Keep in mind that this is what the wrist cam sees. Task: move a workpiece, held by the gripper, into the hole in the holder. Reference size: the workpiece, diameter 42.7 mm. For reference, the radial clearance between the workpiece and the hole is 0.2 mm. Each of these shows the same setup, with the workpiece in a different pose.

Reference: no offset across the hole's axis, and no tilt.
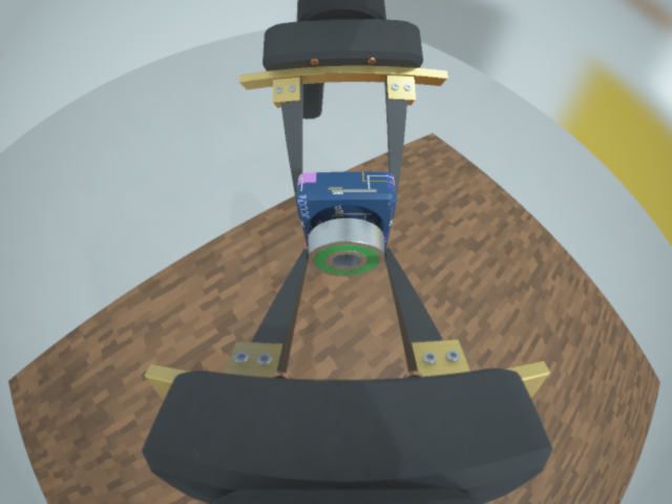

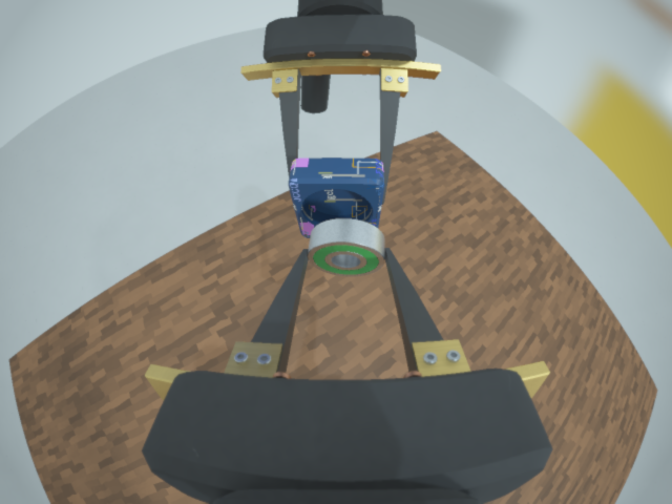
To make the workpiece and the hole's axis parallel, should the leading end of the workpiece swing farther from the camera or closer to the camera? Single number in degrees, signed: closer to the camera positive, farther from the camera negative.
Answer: -1
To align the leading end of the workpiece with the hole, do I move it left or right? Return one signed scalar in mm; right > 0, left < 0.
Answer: -7.2
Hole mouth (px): (336, 212)
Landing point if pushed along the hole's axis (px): (348, 212)
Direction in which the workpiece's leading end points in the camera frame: [0.09, -0.88, 0.47]

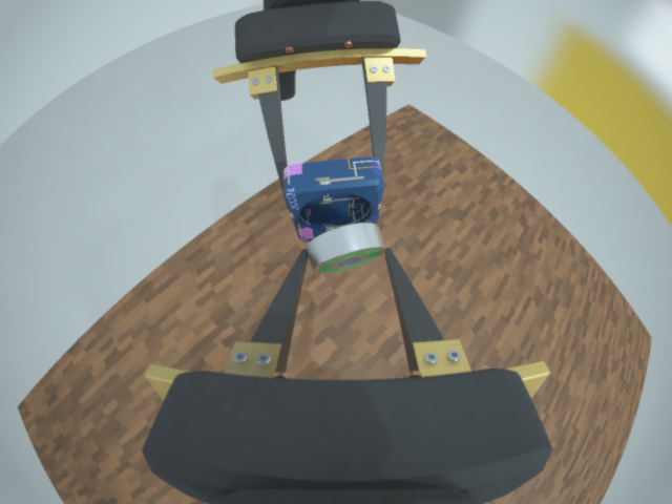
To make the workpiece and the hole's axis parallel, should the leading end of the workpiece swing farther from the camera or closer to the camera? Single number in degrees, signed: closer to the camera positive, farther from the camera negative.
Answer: -9
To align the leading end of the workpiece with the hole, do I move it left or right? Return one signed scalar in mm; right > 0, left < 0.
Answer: -2.4
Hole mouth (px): (335, 215)
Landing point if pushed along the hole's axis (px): (339, 215)
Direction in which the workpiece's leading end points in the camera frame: [-0.27, -0.93, 0.25]

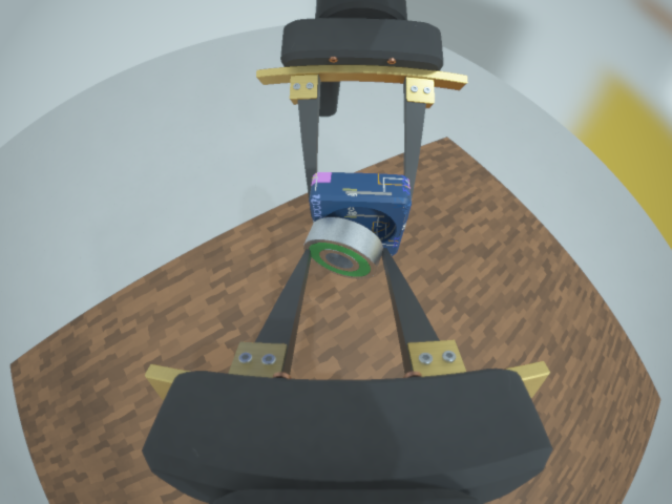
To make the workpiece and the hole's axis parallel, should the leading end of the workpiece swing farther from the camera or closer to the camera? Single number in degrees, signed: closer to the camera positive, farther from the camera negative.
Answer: -1
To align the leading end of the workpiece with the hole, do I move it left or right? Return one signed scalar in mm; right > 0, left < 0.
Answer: 6.4
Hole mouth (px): (358, 230)
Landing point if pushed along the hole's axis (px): (347, 230)
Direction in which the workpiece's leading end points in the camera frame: [0.33, -0.84, 0.43]
